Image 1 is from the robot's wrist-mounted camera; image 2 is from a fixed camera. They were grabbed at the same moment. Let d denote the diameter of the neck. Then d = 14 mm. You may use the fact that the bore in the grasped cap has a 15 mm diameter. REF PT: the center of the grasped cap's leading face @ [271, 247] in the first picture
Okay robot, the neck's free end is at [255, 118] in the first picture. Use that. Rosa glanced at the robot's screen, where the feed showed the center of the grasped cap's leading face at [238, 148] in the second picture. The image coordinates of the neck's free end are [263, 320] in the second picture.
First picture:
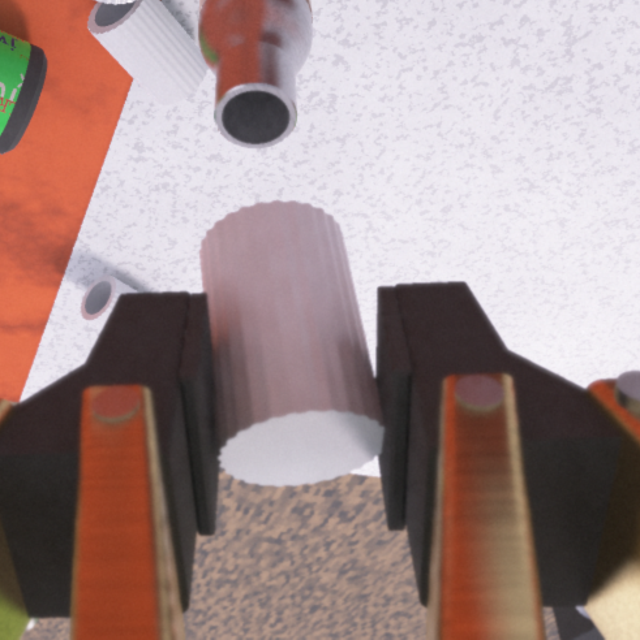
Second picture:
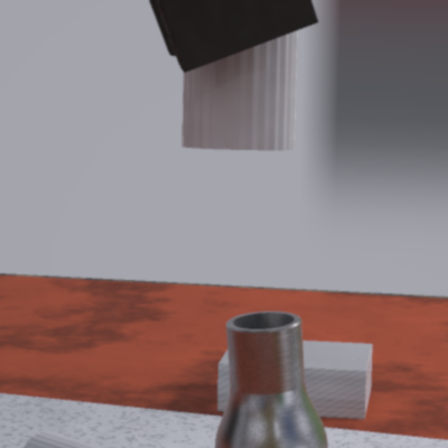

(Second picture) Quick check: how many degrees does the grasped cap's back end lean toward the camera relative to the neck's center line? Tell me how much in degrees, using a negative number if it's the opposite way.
-7
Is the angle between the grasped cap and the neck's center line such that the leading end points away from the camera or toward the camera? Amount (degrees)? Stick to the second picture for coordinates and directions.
toward, 7°
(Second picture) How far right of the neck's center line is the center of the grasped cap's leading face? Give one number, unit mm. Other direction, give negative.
-2.6
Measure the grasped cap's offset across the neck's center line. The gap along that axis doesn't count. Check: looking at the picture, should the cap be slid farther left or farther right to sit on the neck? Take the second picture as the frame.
Farther right
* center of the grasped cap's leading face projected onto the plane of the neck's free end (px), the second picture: [249, 318]
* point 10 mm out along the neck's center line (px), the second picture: [260, 268]
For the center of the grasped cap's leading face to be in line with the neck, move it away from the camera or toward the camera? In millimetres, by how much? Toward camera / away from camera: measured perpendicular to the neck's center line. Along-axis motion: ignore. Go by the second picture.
toward, 2.0 mm
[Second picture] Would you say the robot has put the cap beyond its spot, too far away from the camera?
Yes
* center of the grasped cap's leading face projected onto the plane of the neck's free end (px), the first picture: [268, 105]
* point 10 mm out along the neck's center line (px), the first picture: [255, 157]
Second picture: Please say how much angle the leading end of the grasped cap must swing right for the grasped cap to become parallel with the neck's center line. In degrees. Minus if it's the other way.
5
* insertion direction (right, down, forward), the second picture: [0.06, 0.97, 0.24]
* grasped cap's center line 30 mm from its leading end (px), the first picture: [302, 444]
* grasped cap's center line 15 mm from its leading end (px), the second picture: [240, 64]
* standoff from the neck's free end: 32.0 mm
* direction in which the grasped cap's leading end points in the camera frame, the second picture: [-0.03, 0.99, 0.13]
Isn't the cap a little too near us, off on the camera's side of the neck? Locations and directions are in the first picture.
Yes
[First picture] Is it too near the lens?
Yes
